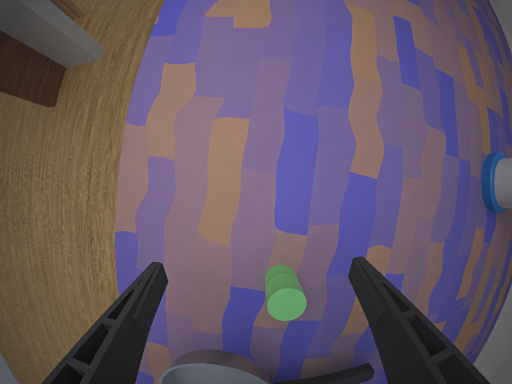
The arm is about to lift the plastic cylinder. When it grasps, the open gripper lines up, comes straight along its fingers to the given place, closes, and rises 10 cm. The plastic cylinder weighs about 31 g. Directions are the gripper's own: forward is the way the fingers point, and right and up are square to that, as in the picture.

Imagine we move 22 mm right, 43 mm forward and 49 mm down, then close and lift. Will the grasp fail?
No
